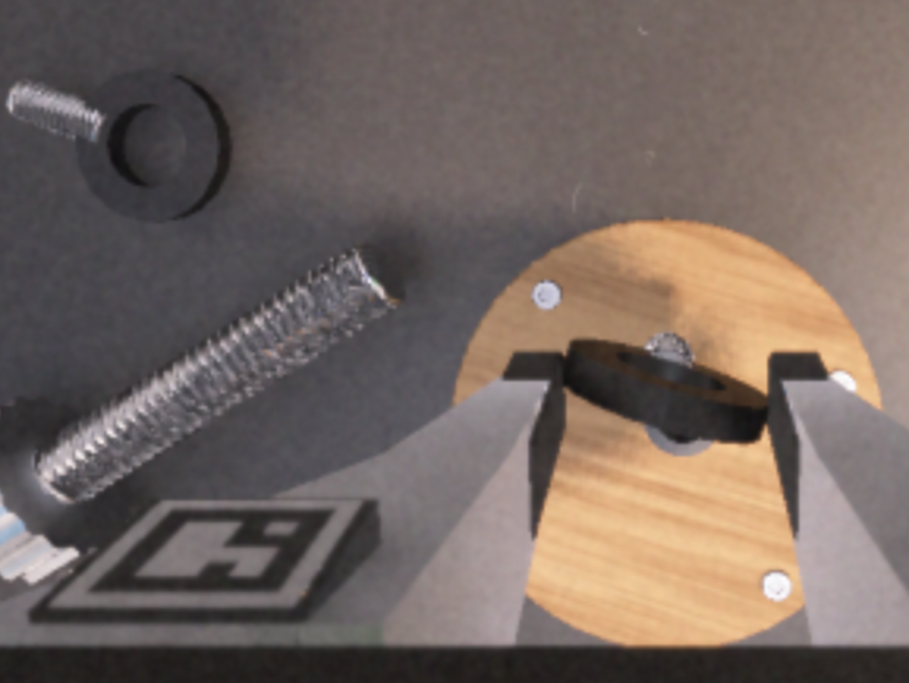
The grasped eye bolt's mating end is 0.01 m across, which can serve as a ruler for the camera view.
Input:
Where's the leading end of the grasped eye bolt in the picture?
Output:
[667, 358]
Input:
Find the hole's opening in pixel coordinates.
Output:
[682, 417]
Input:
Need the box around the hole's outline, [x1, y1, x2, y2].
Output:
[655, 390, 709, 443]
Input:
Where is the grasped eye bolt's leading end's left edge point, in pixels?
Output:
[641, 358]
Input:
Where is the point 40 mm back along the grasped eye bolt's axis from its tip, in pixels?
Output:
[665, 397]
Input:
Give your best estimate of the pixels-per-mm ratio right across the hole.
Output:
4.9
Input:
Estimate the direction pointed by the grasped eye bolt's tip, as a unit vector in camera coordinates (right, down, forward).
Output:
[0.00, -0.08, 1.00]
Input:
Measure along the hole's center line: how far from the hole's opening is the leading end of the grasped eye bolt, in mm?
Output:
Unclear from nearly end-on: roughly 3 to 26 mm. A look from the side would settle it.
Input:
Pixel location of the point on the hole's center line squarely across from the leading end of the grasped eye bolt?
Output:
[674, 434]
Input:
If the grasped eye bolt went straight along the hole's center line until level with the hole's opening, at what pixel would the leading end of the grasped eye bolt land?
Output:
[675, 346]
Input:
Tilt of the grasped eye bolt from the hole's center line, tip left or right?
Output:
left
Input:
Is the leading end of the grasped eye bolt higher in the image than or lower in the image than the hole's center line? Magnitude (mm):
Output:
higher, 14.4 mm
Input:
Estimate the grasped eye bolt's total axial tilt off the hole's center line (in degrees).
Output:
6 deg
